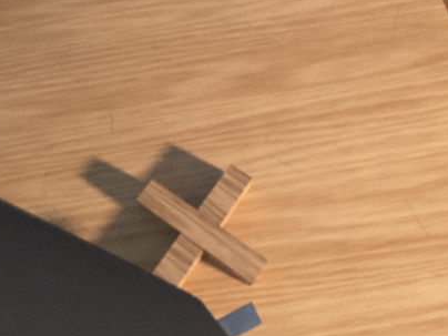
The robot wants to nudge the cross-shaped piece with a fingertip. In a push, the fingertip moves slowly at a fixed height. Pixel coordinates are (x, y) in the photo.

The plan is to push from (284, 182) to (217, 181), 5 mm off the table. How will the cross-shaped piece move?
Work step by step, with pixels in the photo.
In the photo, it goes mostly left.
The center of mass is at (200, 232).
The push's line passes above the center of mass.
Pushing left, above the center of mass, turns it counterclockwise.
Answer: It slides, and turns counterclockwise by about 30° (seen from above).
